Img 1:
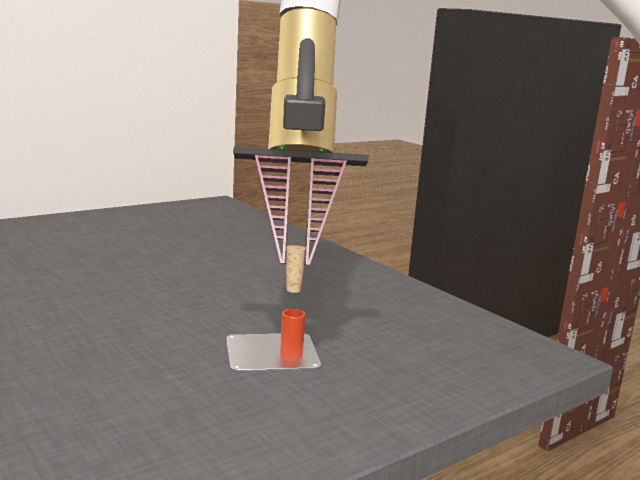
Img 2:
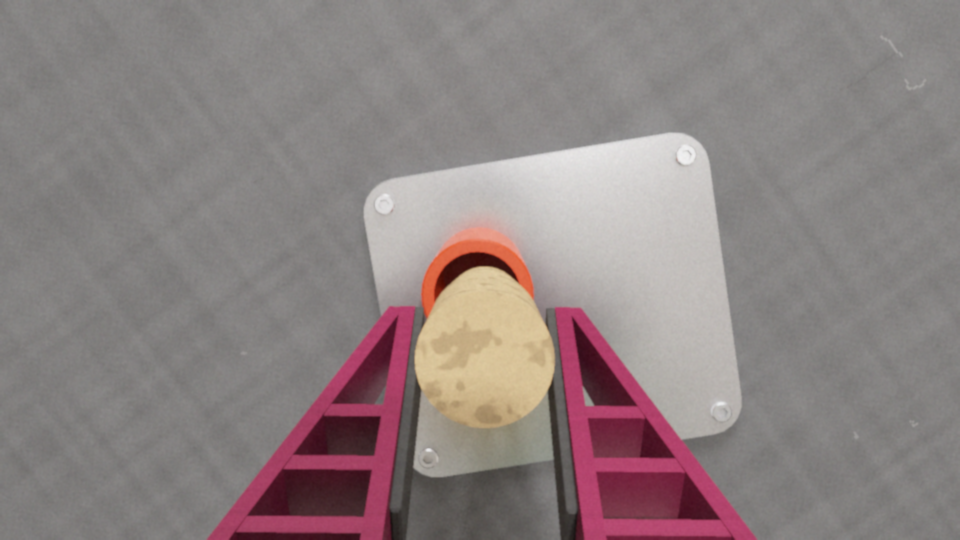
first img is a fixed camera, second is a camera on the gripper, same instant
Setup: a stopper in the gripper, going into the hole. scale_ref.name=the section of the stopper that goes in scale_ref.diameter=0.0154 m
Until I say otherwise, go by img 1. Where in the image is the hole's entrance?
[293, 313]
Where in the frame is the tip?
[293, 290]
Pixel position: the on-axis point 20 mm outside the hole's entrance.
[295, 292]
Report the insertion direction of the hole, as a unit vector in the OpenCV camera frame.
[-0.07, 0.95, 0.29]
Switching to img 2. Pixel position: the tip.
[484, 304]
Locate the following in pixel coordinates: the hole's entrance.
[477, 295]
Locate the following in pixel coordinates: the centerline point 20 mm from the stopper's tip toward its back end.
[484, 329]
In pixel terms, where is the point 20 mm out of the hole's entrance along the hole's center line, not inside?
[476, 310]
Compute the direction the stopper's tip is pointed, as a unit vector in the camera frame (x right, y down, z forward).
[0.00, -0.13, 0.99]
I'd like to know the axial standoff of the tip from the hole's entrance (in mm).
22
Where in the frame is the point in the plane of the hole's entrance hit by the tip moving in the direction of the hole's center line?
[484, 287]
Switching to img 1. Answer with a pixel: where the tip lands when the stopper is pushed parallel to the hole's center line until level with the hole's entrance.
[292, 313]
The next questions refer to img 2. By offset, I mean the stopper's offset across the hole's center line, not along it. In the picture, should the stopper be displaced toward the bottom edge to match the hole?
Yes
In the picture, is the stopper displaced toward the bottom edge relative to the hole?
No
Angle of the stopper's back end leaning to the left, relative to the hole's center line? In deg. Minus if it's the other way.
-0.1
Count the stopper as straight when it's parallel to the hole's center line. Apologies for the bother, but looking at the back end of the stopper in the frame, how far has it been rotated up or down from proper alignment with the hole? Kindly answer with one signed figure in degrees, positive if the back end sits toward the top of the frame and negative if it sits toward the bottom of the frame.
-2.1°
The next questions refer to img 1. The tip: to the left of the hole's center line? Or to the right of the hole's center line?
Left
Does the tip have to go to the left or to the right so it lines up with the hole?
Right
